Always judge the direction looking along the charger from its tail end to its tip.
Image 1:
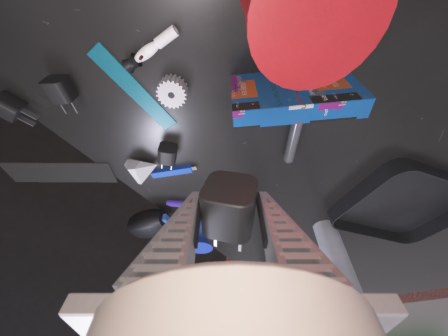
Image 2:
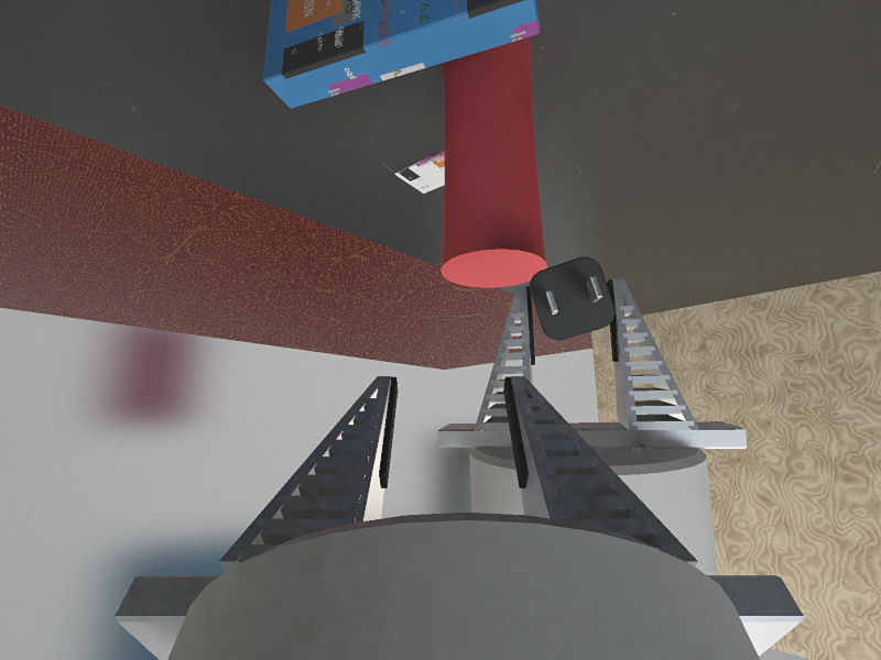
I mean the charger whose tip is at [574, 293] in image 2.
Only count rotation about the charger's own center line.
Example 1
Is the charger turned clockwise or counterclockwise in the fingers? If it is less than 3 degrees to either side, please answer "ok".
clockwise
